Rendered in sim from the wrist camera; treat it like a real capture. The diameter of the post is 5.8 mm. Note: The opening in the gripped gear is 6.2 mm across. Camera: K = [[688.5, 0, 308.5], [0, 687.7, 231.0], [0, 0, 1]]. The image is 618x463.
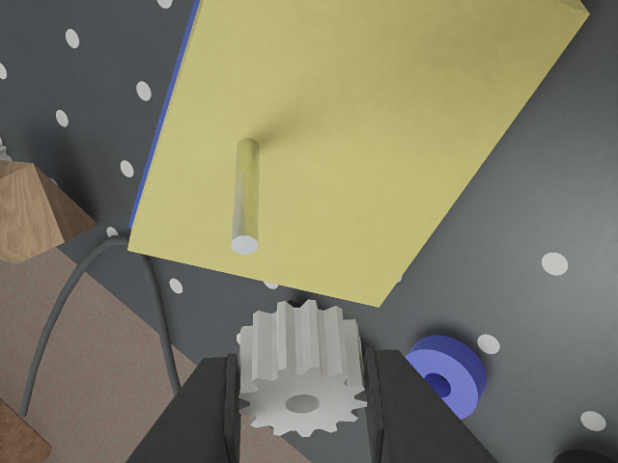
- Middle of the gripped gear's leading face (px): (299, 338)
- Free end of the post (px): (244, 245)
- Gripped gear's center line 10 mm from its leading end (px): (301, 382)
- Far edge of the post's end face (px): (245, 254)
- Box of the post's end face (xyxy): [231, 235, 258, 254]
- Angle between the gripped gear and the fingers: 2°
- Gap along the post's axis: 24 mm
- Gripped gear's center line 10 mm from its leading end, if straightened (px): (301, 382)
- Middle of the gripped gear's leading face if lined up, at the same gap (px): (241, 336)
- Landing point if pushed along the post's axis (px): (296, 247)
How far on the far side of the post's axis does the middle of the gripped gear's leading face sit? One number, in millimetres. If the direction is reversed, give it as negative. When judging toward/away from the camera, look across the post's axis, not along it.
1
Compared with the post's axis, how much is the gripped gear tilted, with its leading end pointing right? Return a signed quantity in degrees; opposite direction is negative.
0
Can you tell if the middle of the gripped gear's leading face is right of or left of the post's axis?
Right
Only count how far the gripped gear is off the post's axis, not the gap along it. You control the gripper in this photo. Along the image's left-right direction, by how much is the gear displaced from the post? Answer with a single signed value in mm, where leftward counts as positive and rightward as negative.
-11 mm
